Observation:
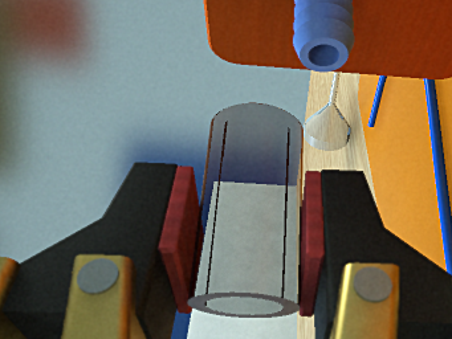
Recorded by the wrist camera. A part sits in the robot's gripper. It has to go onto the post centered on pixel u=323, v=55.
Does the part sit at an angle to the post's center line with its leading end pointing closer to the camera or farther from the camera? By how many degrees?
0.0°
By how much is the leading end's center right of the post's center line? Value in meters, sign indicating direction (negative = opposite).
-0.012
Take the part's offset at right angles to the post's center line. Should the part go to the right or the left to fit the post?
It should go to the right.
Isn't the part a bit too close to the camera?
No
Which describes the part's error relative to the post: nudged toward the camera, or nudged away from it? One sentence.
It's nudged away from the camera.
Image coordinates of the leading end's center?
(257, 130)
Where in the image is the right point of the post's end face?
(348, 56)
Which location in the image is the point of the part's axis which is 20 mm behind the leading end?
(249, 232)
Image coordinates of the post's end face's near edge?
(325, 37)
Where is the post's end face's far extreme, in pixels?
(321, 72)
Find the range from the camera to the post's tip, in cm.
8.9 cm
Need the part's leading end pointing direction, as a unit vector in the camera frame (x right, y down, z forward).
[0.03, -0.89, 0.45]
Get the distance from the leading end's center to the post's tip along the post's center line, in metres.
0.013
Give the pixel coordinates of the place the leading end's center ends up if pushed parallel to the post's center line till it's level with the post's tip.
(261, 75)
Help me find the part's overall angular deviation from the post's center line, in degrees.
0.0
